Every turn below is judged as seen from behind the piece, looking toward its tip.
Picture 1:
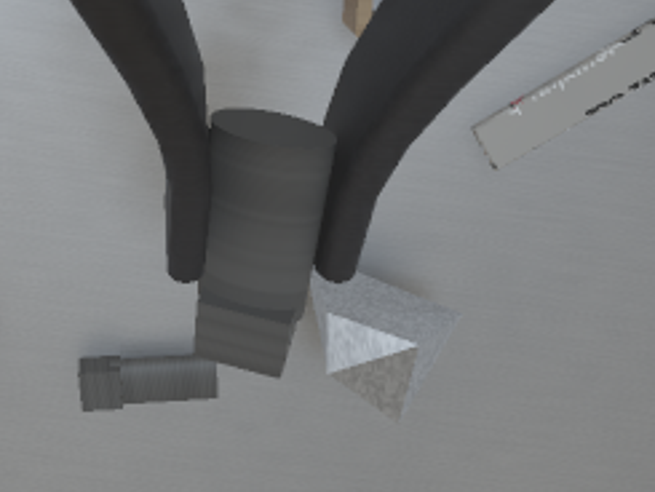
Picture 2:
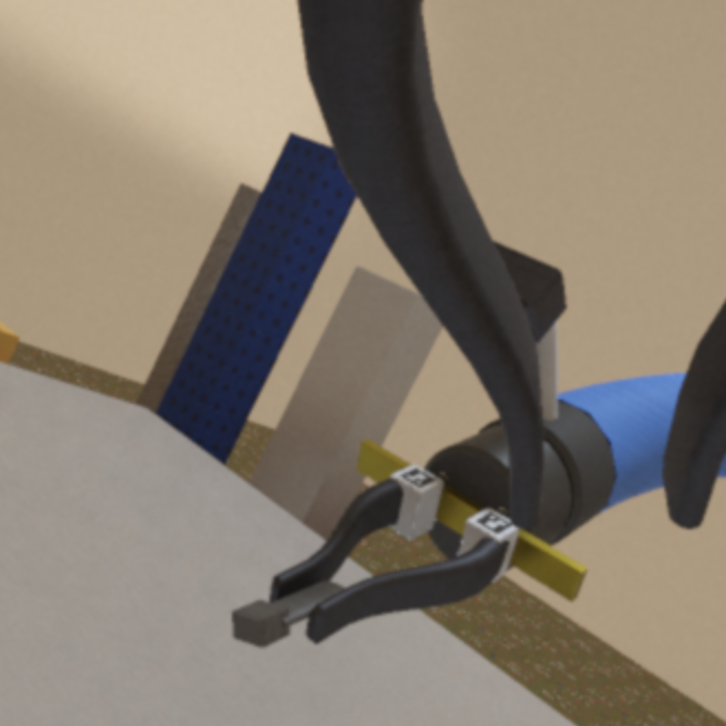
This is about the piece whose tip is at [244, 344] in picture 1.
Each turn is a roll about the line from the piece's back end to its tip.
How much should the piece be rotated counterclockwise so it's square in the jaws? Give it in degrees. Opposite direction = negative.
18.9
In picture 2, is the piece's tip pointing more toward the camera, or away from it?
Toward
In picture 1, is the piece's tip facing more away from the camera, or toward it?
Away
